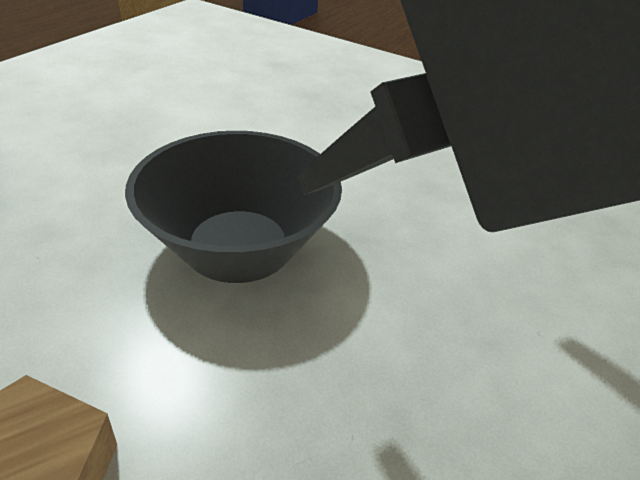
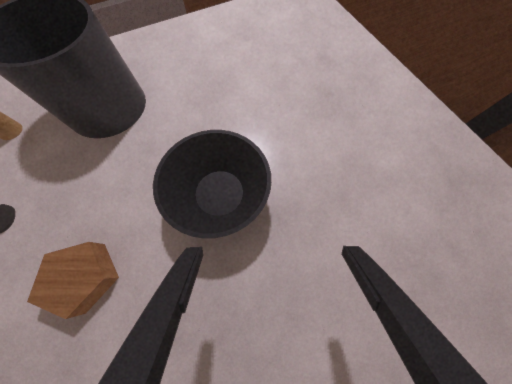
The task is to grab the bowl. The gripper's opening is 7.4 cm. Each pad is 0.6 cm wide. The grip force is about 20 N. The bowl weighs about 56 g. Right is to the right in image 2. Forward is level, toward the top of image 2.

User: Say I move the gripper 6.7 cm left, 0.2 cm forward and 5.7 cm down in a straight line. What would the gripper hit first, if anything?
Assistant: Nothing
